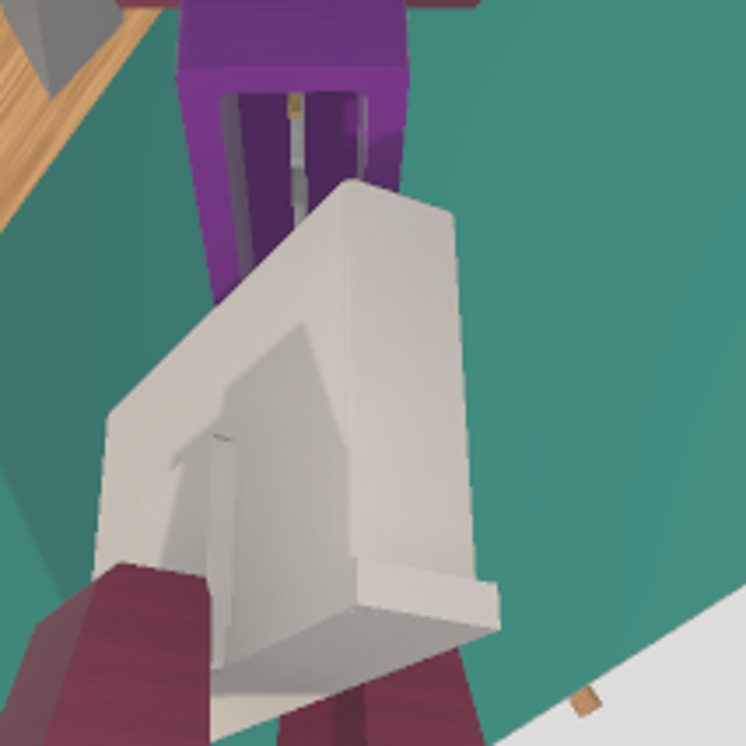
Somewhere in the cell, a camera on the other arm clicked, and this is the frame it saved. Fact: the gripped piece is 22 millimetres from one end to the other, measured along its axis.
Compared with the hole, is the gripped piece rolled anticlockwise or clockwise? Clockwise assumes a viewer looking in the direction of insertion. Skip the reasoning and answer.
Clockwise
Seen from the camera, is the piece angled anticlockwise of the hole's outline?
No
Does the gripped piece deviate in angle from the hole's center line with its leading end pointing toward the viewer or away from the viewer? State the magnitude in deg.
Away, 2.1°
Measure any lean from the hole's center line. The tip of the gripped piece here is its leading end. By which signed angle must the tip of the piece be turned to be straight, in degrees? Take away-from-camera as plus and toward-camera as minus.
-2.1°
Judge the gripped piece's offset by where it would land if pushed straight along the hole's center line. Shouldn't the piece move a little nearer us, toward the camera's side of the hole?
Yes
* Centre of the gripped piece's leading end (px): (256, 326)
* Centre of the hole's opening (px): (299, 263)
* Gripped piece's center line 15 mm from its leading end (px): (249, 566)
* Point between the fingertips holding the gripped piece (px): (249, 607)
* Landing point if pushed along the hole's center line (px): (257, 284)
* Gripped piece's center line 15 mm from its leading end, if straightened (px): (251, 569)
